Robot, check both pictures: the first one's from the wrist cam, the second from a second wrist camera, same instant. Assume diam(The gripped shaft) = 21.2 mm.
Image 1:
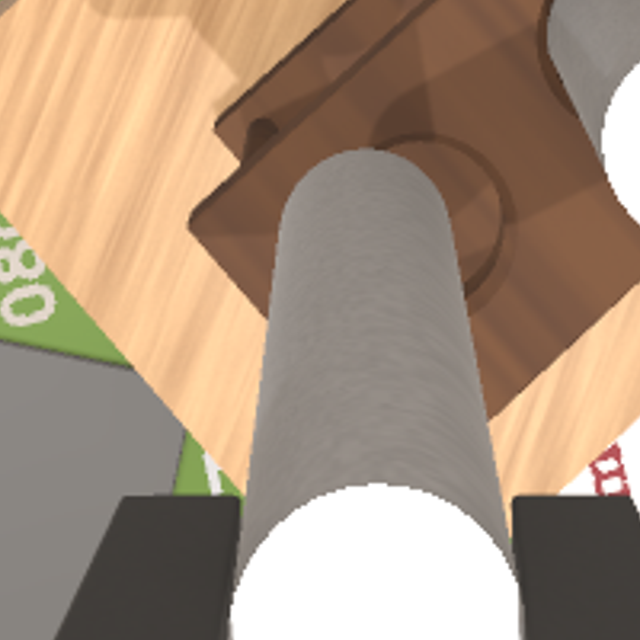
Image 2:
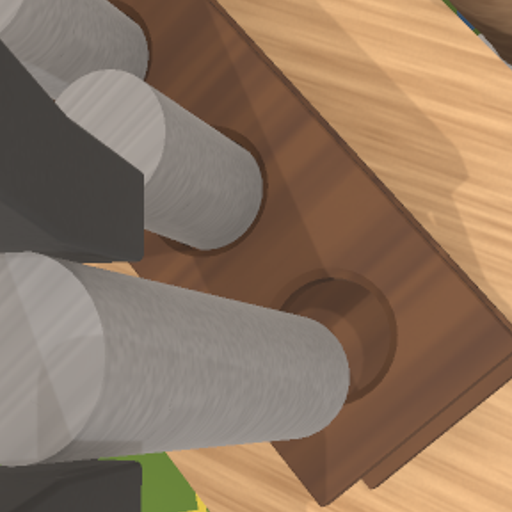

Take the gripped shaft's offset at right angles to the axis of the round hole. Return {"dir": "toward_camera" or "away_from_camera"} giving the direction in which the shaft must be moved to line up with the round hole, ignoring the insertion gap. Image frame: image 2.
{"dir": "toward_camera"}

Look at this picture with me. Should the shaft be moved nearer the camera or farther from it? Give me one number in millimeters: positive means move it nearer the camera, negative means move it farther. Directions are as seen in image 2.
+2.5 mm

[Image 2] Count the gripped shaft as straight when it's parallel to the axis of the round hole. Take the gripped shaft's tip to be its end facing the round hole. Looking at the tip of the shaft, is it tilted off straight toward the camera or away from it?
Toward

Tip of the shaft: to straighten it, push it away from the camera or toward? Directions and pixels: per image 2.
Away

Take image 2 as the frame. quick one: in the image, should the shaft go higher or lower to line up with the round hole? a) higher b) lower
a

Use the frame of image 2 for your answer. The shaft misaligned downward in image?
Yes

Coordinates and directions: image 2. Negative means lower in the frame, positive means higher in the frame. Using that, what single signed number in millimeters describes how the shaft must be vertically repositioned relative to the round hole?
+7.9 mm
